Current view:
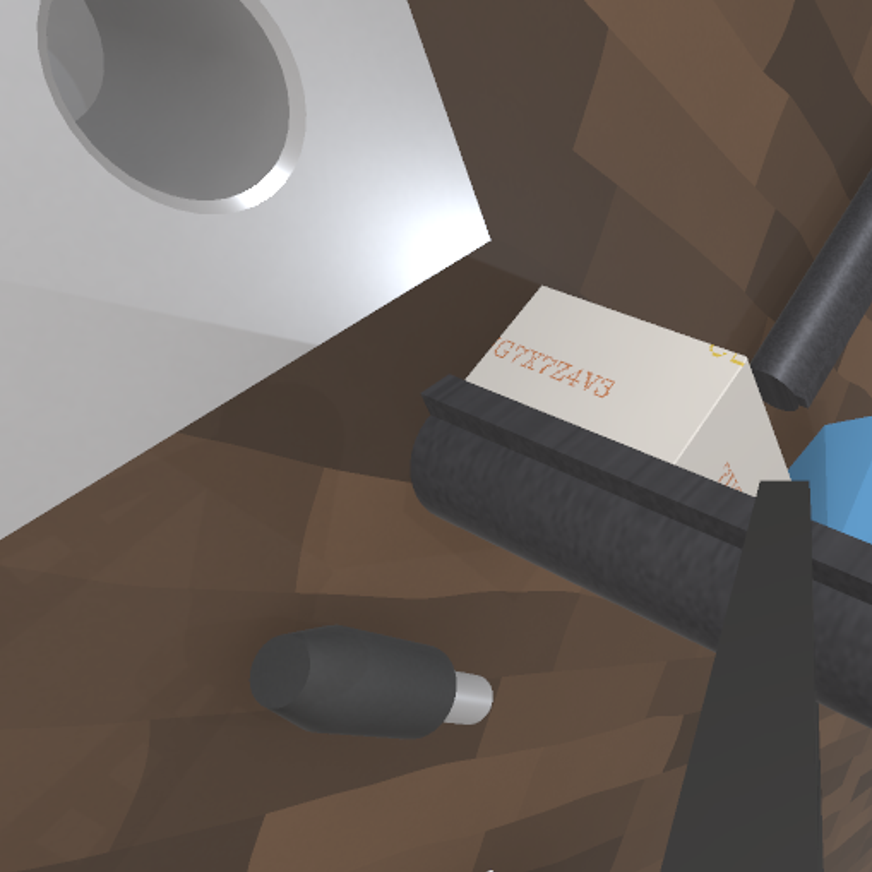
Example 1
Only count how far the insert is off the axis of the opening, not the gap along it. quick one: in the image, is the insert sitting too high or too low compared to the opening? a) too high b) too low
b
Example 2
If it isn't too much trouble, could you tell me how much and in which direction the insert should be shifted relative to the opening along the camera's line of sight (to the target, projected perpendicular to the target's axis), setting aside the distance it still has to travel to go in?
33 mm toward the camera
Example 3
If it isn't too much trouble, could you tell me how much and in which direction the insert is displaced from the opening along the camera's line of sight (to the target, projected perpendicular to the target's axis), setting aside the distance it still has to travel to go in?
33 mm away from the camera
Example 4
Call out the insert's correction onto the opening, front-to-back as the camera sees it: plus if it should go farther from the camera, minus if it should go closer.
-33 mm
